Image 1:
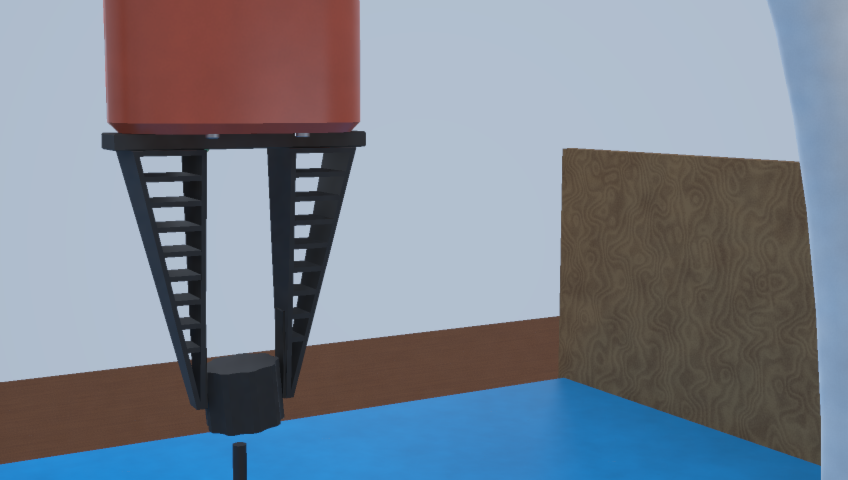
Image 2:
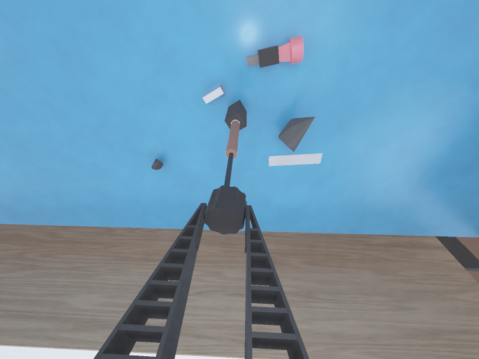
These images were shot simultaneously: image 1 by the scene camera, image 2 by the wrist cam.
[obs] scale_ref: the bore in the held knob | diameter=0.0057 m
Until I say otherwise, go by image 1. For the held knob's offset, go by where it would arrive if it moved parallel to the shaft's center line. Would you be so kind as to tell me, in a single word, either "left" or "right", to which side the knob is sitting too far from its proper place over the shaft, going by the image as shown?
right

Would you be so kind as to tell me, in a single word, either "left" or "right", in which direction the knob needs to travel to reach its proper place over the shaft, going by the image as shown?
left

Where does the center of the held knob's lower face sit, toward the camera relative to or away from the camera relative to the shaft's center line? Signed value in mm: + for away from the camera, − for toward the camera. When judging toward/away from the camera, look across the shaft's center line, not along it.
3.7

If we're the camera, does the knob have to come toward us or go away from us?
toward us

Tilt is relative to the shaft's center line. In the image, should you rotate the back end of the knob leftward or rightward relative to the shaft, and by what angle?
Rightward, 5°

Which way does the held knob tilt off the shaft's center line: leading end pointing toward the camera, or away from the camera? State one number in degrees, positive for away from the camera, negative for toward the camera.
2

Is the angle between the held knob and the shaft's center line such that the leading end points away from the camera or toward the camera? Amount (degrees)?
Away, 2°
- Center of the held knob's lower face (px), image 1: (245, 422)
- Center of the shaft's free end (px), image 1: (239, 444)
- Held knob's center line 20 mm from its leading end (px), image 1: (240, 373)
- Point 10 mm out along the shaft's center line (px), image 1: (239, 418)
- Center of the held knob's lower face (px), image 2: (229, 198)
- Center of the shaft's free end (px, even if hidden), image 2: (225, 194)
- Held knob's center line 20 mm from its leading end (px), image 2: (224, 217)
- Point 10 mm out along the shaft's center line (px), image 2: (224, 203)
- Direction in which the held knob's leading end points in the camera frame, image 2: [0.12, -0.62, 0.78]
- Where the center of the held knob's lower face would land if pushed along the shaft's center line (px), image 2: (229, 192)
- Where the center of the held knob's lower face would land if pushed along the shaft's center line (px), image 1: (246, 441)

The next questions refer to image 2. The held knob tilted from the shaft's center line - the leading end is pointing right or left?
Right

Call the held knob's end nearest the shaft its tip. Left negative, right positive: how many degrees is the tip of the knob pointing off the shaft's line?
5°
